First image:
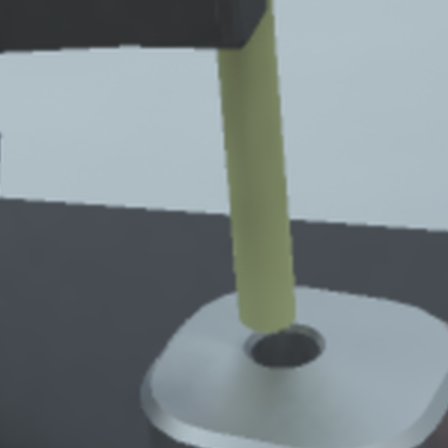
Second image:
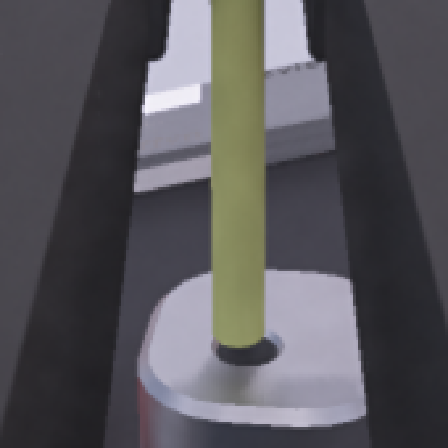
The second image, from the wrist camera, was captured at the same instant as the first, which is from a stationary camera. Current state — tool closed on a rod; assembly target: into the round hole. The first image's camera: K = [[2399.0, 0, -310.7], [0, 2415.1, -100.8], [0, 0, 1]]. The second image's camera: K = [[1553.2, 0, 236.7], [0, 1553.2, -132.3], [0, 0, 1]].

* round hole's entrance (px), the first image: (284, 345)
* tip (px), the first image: (267, 320)
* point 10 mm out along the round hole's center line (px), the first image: (272, 252)
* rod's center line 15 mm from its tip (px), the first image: (256, 179)
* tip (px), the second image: (238, 336)
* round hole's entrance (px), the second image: (247, 345)
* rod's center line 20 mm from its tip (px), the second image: (238, 149)
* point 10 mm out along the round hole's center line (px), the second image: (247, 256)
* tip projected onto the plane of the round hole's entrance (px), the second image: (238, 354)
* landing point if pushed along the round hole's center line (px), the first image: (270, 338)
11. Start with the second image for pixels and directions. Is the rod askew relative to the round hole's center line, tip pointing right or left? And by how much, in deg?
0°
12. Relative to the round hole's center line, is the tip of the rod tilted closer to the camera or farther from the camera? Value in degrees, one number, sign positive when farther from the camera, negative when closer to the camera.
-2
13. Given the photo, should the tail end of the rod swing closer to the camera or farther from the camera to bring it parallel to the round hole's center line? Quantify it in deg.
2° closer
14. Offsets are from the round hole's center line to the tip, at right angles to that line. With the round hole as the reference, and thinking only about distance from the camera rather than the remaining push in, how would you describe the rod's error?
Closer to the camera than the target
